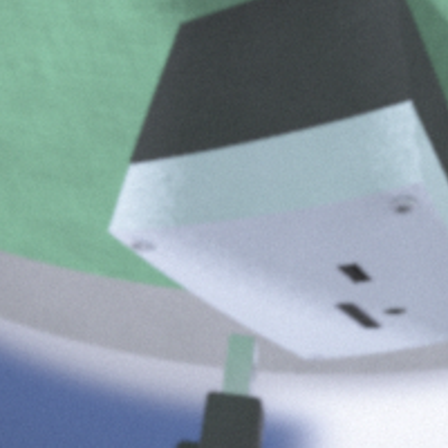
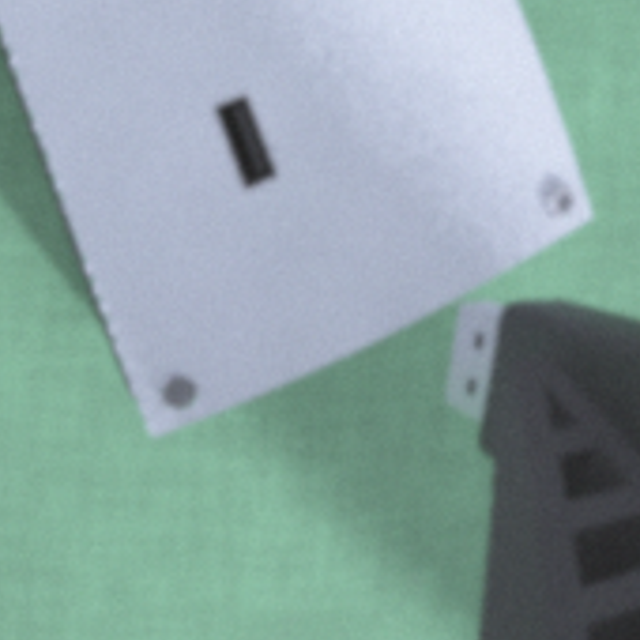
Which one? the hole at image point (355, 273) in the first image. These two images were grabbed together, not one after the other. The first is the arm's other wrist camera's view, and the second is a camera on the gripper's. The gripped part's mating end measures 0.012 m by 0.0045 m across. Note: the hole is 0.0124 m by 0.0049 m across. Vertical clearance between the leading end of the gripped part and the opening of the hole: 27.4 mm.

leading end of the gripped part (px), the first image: (244, 344)
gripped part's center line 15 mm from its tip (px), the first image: (235, 417)
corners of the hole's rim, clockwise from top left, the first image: (336, 266), (355, 263), (372, 280), (354, 283)
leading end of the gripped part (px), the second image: (468, 351)
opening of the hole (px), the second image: (246, 141)
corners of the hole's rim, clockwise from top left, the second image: (214, 107), (246, 94), (276, 175), (245, 189)
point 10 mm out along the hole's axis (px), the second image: (264, 140)
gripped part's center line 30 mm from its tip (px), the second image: (625, 421)
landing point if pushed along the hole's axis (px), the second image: (379, 315)
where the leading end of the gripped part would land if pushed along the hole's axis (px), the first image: (257, 224)
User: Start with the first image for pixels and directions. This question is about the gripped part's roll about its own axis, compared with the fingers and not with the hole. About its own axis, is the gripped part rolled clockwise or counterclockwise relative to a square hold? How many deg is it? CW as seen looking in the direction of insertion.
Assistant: clockwise, 4°
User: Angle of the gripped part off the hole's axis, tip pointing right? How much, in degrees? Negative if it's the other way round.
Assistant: 1
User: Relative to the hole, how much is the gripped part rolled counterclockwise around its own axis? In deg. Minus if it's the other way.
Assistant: -26
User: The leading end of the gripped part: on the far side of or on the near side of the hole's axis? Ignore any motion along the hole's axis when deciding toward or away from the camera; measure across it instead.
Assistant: near side
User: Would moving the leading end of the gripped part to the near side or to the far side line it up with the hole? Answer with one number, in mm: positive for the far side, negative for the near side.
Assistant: 25
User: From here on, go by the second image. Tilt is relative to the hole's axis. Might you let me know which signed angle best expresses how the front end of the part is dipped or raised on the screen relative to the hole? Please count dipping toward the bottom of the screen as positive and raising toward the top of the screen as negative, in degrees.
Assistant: -2°
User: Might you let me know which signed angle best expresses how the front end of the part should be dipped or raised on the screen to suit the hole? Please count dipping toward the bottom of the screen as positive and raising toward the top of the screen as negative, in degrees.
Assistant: +2°
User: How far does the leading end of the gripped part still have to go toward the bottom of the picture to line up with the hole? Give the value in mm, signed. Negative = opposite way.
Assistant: -20
